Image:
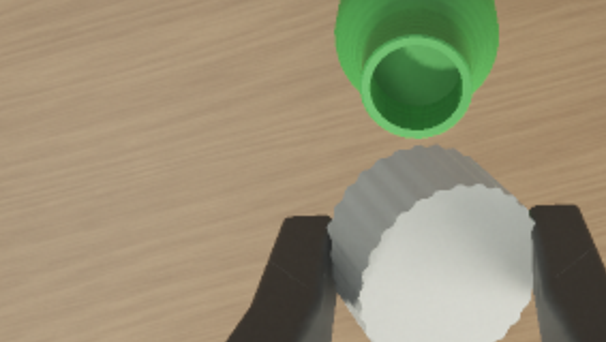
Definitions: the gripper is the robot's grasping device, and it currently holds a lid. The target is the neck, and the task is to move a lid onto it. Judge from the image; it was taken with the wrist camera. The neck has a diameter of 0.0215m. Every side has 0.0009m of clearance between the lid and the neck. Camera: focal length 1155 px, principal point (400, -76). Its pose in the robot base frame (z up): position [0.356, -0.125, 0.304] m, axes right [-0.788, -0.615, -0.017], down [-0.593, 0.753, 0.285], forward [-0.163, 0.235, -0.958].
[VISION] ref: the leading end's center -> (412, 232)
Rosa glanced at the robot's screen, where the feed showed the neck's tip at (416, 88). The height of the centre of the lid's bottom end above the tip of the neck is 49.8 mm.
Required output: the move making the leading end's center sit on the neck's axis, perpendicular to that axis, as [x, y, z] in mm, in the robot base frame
[0.0, -0.6, 0.0]
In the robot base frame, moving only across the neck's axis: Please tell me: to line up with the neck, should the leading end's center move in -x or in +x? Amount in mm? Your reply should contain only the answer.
0.0 mm
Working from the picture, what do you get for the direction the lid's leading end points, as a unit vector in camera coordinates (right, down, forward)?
[-0.40, -0.23, 0.89]
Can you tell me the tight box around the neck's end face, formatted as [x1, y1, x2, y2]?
[362, 37, 470, 137]
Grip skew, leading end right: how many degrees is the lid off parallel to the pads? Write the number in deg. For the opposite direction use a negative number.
-25
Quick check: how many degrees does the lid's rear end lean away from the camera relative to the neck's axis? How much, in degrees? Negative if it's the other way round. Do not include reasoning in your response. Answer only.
-2
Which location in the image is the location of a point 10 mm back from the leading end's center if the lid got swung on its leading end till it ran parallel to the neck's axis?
(412, 271)
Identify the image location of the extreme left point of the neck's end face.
(361, 87)
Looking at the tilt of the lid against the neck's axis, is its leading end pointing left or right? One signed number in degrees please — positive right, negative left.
-25
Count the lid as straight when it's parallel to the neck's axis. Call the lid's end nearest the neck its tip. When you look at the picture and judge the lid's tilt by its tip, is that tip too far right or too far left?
The tip is too far left.
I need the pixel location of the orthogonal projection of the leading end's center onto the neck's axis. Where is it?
(415, 229)
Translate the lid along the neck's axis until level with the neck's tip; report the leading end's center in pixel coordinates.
(414, 90)
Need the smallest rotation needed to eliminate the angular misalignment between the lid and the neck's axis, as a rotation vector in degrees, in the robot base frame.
[-17, 18, 0]
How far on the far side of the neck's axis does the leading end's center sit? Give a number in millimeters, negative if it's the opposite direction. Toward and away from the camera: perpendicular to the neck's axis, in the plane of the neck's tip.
0.5
